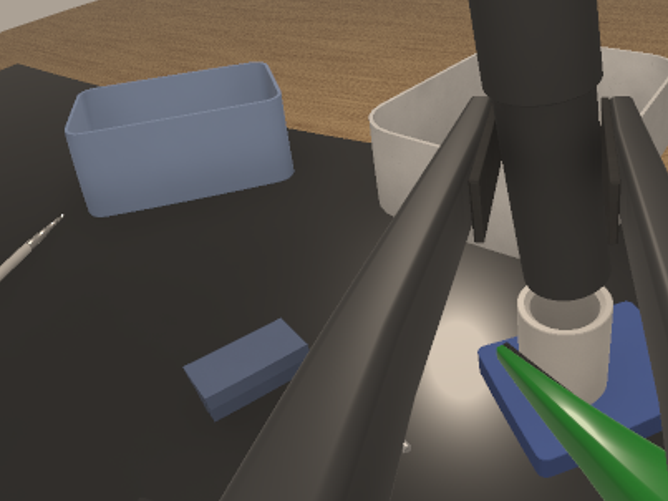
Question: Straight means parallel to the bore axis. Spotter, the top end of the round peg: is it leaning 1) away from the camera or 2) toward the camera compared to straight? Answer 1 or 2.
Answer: 2
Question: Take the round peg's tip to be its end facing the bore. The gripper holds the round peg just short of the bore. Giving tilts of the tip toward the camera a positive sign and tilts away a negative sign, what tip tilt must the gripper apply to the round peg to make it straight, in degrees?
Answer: +4°
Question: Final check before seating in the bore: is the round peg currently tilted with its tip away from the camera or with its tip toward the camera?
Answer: It is tilted with its tip 4° away from the camera.
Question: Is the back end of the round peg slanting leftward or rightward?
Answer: It slants leftward.
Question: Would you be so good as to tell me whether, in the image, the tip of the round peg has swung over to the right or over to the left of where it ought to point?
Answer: It has swung 7° over to the right.
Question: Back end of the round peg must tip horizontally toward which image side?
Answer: Right
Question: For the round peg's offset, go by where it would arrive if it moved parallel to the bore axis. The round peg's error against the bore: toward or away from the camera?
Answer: Toward
